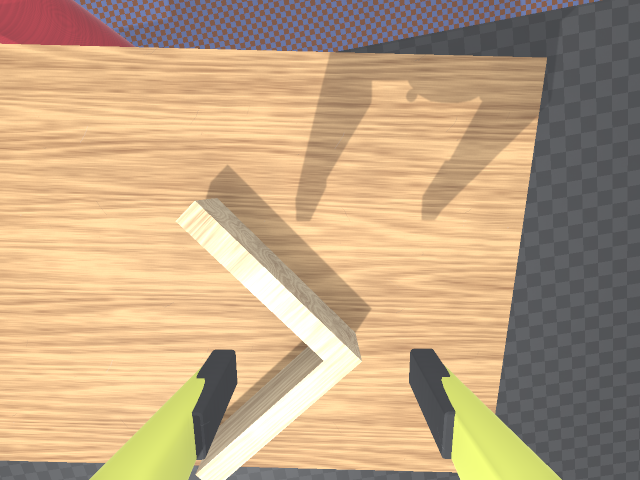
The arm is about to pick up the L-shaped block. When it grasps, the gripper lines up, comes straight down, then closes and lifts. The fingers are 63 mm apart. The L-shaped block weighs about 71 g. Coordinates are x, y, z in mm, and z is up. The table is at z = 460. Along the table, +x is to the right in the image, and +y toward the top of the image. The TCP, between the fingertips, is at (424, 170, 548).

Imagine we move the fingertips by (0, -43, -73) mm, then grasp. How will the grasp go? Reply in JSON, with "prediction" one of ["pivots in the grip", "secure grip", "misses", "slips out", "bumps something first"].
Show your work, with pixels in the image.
Open fingertips: (272, 361) and (372, 360)
Their height above the table: 15 mm
Way in: clear.
The fingers overlap it by 19 mm from their tips.
Width at the pads: 34 mm
Once gripped, the pads press on it head-on.
Weight: about 71 g
Center of mass: (274, 344), 33 mm horizontally from the middle of where it's gripped
The pads can hold that.
Answer: {"prediction": "secure grip"}
